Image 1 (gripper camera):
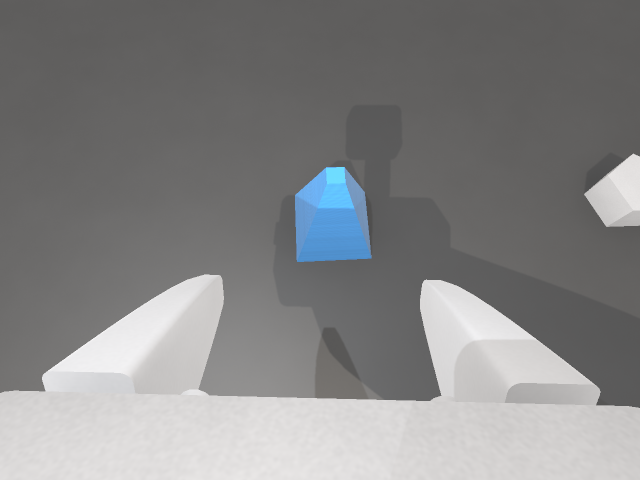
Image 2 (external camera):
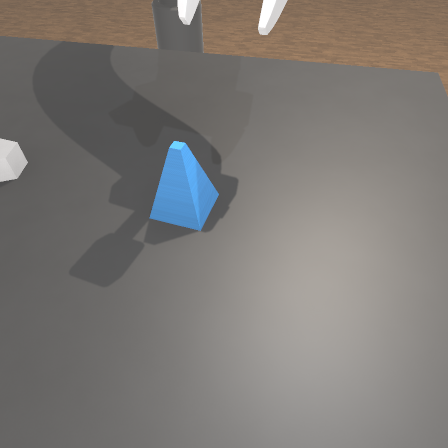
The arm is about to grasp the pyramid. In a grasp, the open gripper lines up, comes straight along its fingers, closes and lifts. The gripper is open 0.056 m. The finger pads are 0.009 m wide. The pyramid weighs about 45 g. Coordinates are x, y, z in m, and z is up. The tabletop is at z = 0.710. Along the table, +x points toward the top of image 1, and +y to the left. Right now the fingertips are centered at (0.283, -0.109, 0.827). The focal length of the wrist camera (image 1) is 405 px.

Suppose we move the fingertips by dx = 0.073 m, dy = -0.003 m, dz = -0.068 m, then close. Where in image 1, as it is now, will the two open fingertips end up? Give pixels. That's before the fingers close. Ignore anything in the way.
(272, 183) and (382, 186)

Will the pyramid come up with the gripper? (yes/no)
yes

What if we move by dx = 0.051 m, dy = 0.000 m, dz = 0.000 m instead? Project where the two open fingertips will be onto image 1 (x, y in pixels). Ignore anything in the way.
(236, 138) and (406, 142)

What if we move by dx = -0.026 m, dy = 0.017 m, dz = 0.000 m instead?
(149, 386) and (365, 391)

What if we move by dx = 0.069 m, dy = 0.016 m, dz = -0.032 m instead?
(215, 147) and (348, 150)

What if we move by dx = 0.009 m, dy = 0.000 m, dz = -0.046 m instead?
(250, 295) and (391, 298)
